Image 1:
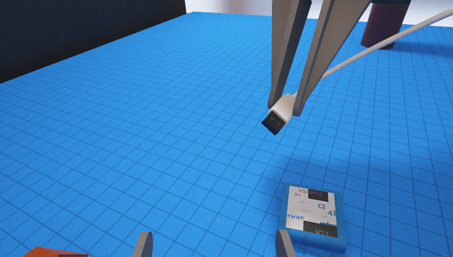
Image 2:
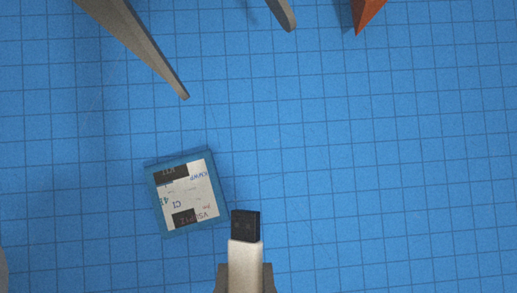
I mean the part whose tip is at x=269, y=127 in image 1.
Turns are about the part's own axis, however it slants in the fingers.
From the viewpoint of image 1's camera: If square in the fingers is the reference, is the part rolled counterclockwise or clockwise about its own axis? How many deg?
Clockwise, 32°
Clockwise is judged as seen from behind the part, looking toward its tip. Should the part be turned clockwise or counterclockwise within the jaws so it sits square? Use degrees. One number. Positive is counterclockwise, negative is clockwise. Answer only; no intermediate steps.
-32
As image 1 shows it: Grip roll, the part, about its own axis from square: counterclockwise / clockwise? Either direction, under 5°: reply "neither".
Clockwise
